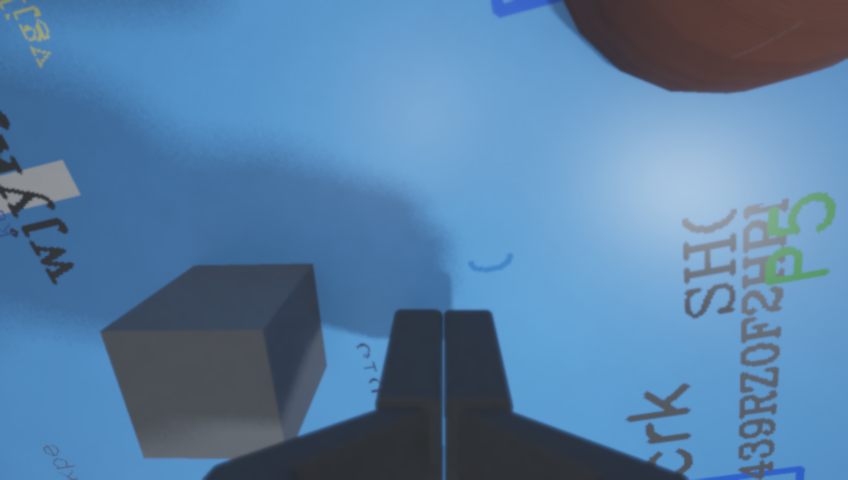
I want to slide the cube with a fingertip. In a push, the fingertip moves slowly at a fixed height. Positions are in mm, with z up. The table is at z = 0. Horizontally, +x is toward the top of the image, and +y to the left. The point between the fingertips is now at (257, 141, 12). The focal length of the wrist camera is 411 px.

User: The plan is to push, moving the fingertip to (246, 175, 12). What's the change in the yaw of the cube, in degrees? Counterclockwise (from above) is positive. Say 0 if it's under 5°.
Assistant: -13
